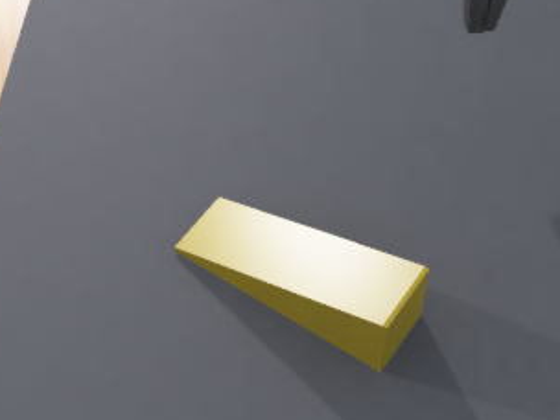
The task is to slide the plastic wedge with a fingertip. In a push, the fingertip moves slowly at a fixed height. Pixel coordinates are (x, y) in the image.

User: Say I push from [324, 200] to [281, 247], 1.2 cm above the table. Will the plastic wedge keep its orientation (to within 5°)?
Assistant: No.
